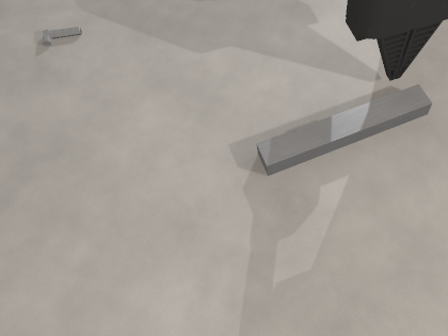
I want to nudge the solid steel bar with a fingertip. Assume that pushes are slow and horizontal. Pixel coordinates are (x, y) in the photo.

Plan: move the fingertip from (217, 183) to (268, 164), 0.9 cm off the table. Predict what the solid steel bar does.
It slides along with almost no turn.
